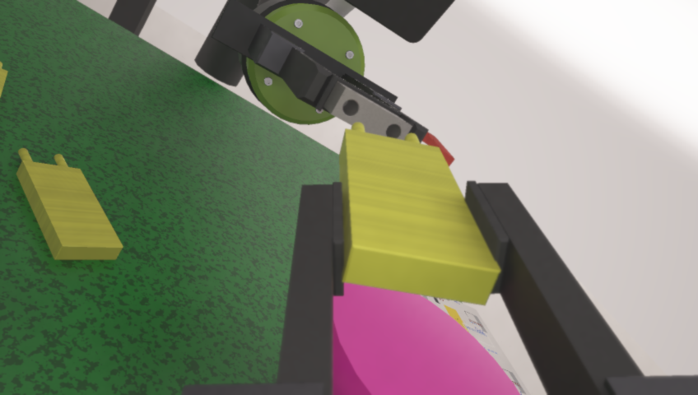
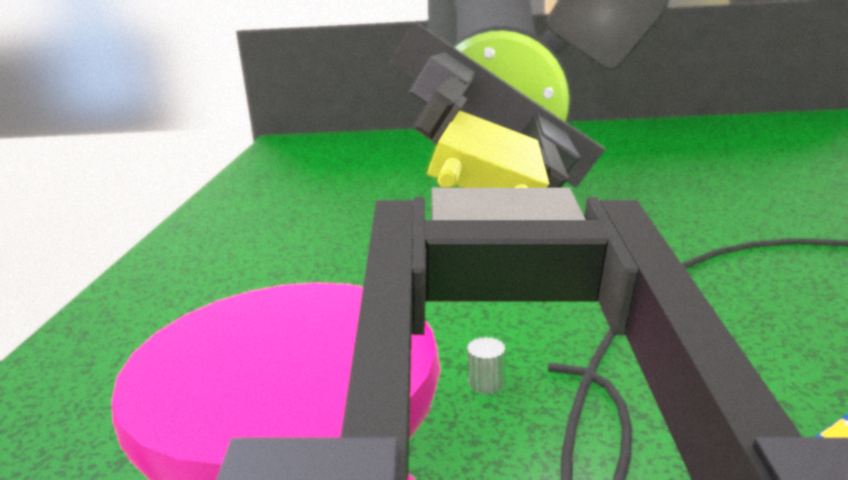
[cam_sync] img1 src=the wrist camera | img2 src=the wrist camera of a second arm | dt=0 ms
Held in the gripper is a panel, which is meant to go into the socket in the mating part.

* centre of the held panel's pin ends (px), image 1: (384, 133)
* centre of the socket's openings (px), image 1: (372, 120)
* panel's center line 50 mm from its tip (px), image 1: (403, 206)
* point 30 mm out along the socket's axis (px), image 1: (401, 144)
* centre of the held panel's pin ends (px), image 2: (484, 194)
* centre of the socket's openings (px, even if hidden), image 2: (499, 210)
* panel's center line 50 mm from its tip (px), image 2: (490, 152)
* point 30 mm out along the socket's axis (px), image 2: (486, 155)
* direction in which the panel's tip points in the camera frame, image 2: [-0.13, 0.32, -0.94]
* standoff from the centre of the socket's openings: 9.8 mm
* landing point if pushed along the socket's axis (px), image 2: (489, 215)
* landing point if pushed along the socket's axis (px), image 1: (375, 126)
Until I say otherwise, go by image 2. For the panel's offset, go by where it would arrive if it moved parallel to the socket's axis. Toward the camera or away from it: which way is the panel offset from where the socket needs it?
Away
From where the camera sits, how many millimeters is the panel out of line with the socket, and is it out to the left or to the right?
2.2 mm, to the left
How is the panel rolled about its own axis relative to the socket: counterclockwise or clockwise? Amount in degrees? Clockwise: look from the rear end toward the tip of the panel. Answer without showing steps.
counterclockwise, 19 deg
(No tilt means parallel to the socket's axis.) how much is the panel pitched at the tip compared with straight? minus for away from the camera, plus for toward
+12°
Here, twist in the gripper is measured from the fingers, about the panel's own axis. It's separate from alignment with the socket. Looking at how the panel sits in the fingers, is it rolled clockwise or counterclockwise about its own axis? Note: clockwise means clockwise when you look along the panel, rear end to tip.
clockwise
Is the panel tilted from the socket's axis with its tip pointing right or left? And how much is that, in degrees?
left, 5 deg
